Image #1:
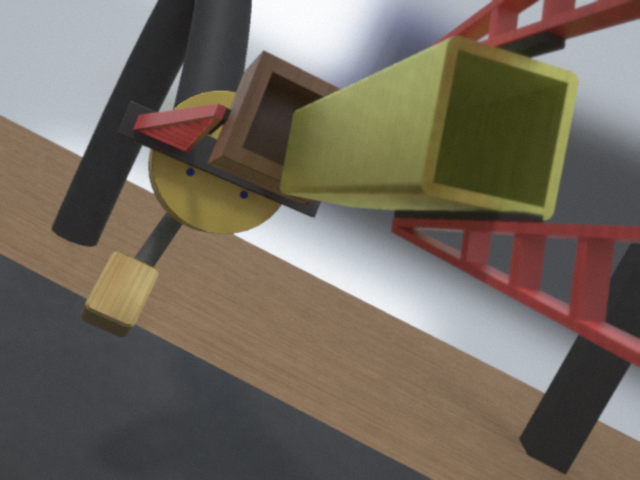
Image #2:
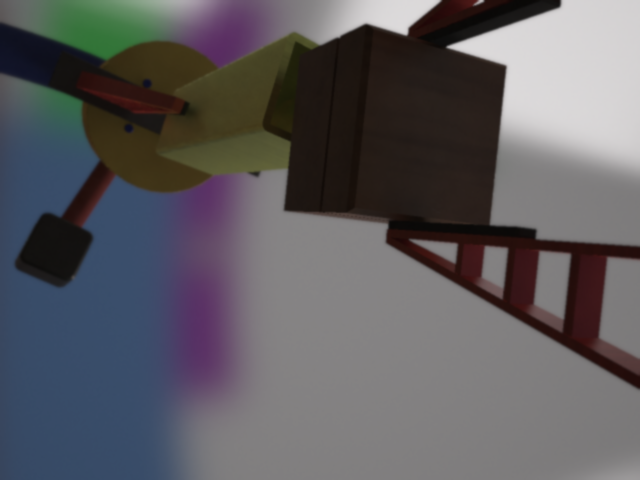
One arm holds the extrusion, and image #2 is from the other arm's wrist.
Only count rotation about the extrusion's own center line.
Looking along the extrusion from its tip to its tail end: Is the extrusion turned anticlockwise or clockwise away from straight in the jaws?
anticlockwise
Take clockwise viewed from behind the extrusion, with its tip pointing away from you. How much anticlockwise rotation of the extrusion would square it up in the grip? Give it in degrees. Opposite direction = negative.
3
